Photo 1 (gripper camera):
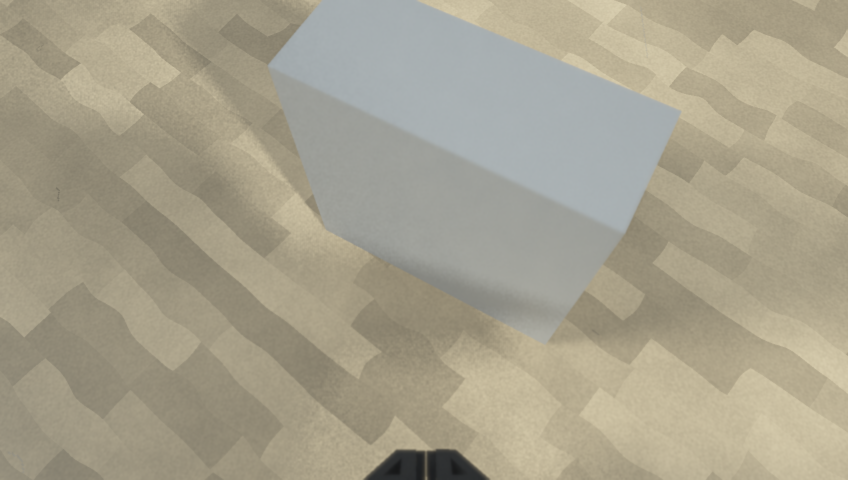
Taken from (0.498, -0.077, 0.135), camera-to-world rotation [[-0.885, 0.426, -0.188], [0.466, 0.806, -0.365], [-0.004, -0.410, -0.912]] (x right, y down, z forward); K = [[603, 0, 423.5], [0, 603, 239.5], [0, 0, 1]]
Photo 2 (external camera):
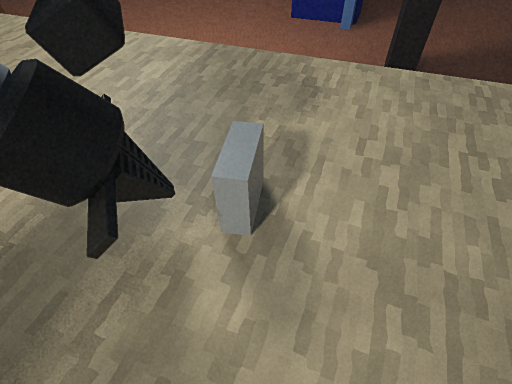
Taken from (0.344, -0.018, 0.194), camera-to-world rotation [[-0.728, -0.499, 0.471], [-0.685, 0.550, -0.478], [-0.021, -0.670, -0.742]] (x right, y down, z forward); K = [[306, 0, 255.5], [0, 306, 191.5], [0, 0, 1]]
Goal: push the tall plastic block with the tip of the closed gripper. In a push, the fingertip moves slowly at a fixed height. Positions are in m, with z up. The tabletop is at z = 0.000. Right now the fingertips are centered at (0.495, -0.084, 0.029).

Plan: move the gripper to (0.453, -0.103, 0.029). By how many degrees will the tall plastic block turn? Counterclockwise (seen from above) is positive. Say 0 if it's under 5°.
17

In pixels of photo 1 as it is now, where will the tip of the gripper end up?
(573, 257)

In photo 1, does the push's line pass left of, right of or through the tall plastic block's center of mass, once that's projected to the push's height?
Right of it

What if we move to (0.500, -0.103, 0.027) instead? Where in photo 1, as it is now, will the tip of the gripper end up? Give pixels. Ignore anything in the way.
(349, 373)
